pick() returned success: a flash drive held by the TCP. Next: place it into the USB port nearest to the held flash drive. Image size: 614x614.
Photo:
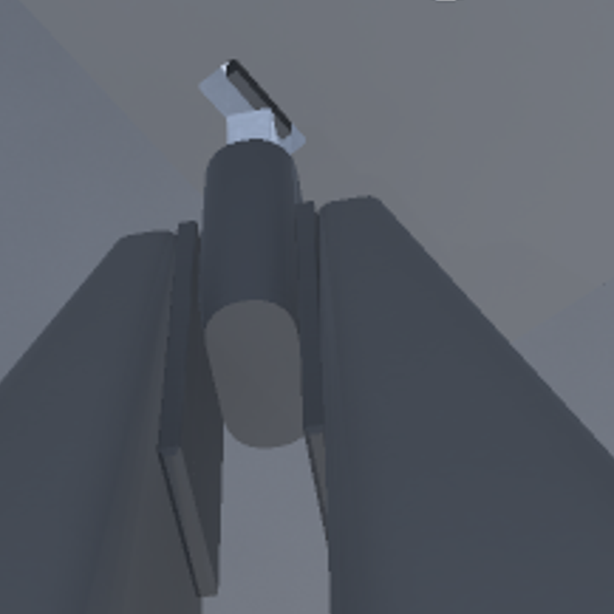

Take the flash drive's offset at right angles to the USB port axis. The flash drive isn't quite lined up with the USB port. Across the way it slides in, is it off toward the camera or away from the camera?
away

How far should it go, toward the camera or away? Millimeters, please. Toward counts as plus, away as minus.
+1.3 mm

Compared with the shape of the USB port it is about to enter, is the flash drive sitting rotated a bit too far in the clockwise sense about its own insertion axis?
Yes

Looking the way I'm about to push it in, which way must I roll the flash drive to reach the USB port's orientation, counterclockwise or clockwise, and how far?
Counterclockwise, 29°.

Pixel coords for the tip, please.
[260, 162]

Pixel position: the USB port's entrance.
[253, 113]

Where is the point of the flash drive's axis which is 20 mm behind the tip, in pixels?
[259, 256]

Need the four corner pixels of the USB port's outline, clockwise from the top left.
[196, 85], [234, 56], [308, 141], [271, 168]

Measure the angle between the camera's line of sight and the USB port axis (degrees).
24

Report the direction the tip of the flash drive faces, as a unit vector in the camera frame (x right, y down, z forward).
[0.02, -0.55, 0.83]

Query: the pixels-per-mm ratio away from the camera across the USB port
8.5

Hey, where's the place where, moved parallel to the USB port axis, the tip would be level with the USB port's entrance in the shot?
[260, 124]
